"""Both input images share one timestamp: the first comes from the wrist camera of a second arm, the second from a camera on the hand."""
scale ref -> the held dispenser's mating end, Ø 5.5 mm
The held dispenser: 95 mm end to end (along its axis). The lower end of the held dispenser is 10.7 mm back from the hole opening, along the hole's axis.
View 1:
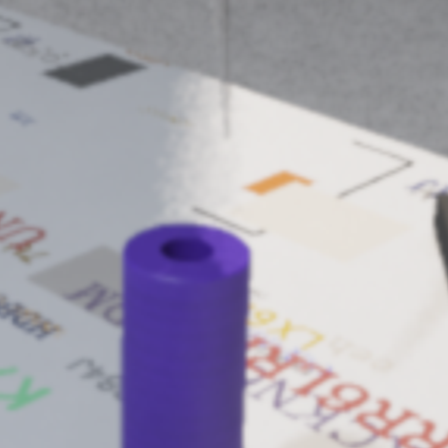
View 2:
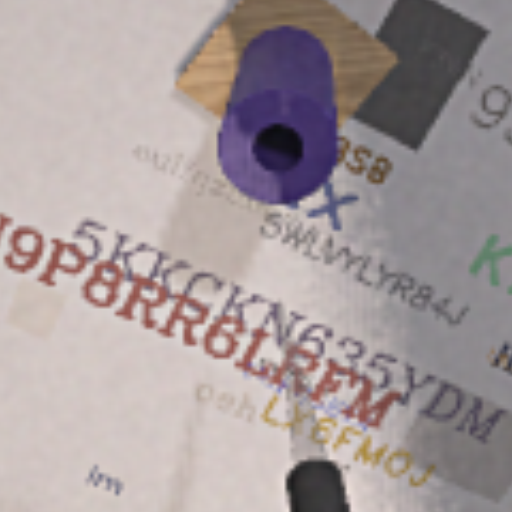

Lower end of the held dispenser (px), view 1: x=227, y=137
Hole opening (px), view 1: x=187, y=249
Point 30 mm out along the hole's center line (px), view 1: x=191, y=88
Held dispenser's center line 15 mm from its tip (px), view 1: x=222, y=60
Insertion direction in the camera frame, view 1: [-0.02, 0.94, 0.34]
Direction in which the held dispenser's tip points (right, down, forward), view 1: [0.07, 0.97, 0.25]
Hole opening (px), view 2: x=277, y=148
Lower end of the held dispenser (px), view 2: x=280, y=303
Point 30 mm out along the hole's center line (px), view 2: x=272, y=202
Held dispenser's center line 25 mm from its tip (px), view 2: x=293, y=375
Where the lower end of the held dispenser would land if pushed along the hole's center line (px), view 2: x=281, y=280
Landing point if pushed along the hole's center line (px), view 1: x=225, y=189
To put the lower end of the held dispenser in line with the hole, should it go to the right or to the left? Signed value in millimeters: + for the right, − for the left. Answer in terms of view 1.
-7
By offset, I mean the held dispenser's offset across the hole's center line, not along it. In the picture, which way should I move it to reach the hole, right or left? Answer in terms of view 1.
left
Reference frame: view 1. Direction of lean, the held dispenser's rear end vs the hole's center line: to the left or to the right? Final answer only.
Left
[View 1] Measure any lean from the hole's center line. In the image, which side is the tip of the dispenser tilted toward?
Right
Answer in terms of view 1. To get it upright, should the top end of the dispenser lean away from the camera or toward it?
toward
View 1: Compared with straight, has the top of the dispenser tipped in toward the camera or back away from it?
It has tipped 6 degrees back away from the camera.
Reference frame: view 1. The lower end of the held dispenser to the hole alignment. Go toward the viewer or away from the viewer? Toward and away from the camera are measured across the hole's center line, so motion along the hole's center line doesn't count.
Toward
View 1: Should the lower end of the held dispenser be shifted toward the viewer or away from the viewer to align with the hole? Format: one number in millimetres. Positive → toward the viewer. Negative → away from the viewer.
26
